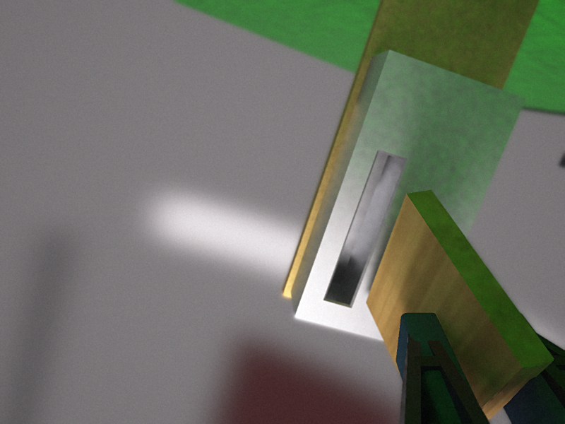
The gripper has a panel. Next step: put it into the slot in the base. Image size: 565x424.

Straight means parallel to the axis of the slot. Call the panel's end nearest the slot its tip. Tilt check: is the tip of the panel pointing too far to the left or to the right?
left
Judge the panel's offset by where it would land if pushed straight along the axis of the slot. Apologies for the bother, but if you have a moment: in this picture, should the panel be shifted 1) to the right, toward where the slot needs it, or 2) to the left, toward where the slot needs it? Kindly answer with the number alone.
2
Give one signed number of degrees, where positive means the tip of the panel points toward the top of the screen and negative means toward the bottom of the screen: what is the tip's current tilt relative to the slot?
32
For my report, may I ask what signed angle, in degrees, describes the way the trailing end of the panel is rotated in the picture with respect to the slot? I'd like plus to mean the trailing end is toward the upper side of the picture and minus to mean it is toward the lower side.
-32°
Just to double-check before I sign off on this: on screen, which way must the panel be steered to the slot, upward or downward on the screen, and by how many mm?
Upward, 1.5 mm
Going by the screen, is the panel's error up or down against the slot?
The error is down on the screen.
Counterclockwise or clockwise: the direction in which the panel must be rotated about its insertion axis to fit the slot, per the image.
clockwise
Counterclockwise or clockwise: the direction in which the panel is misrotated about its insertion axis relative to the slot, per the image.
counterclockwise
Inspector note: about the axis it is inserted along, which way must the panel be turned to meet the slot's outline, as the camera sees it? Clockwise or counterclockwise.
clockwise
